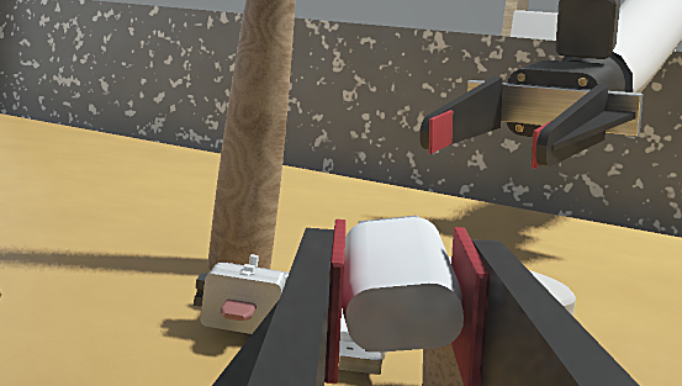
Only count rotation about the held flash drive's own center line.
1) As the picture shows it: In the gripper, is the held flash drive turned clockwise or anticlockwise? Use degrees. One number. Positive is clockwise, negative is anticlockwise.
-10

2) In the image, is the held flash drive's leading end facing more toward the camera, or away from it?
Away
